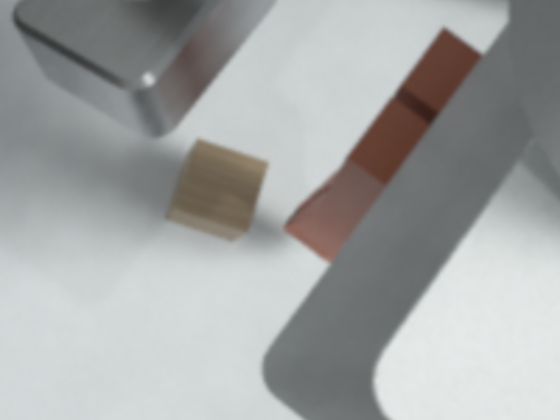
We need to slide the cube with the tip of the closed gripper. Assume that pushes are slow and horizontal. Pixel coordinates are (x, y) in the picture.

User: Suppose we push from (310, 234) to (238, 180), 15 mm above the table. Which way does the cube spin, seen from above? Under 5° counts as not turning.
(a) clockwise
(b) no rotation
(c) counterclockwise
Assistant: c
